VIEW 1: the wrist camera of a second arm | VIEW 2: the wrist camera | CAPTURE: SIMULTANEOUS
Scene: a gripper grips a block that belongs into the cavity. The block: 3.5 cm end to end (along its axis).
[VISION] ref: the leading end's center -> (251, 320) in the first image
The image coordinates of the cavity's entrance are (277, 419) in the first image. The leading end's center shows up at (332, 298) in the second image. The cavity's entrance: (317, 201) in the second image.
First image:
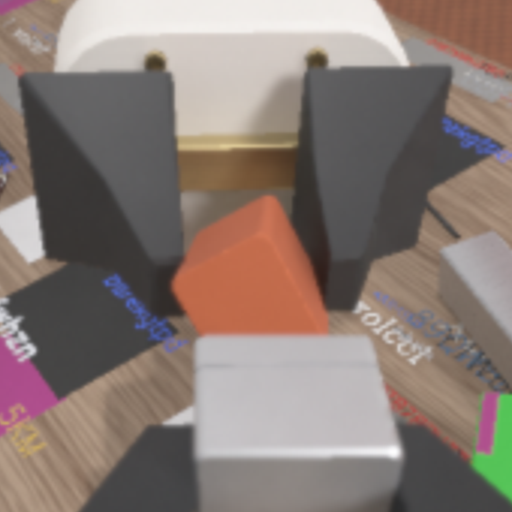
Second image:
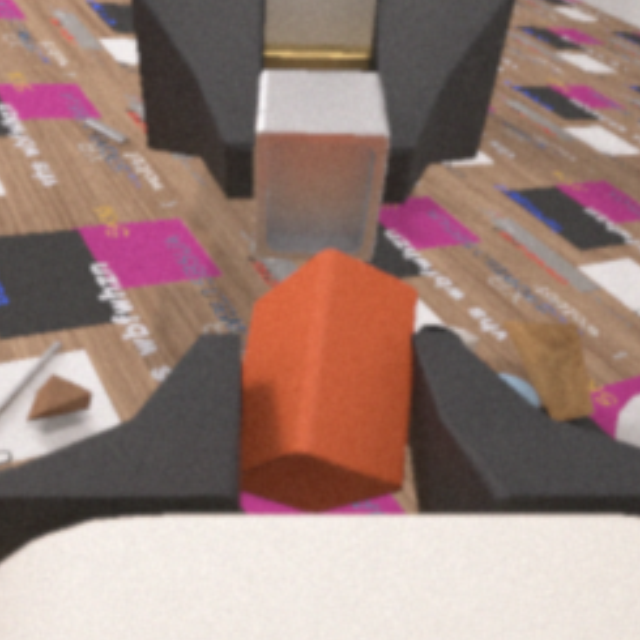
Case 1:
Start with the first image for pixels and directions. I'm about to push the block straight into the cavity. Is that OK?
Not yet. Swing the block's rear end 5° left and 17° to the near side, pivoting on its leading end. Twist it 31° counterclockwise, as seen from its rear end. Shift the block 2.5 mm right and 0.6 mm to the near side. Then slide it straight in.

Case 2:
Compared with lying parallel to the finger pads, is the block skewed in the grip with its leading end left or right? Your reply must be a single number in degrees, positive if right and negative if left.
-10

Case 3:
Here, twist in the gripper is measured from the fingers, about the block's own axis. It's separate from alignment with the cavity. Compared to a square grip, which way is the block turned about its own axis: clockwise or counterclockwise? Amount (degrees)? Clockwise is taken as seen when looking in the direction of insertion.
Clockwise, 29°
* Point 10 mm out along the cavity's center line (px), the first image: (272, 378)
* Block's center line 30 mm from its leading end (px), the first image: (259, 273)
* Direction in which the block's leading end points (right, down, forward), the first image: [-0.10, 0.42, -0.90]
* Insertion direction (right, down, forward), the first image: [0.02, 0.66, -0.75]
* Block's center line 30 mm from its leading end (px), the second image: (310, 459)
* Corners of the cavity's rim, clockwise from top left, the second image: (268, 140), (376, 143), (361, 254), (265, 251)
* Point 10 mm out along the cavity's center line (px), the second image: (318, 232)
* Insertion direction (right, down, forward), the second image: [0.05, -0.71, 0.70]
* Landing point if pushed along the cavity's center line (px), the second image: (329, 205)
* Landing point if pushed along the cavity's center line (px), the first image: (261, 423)
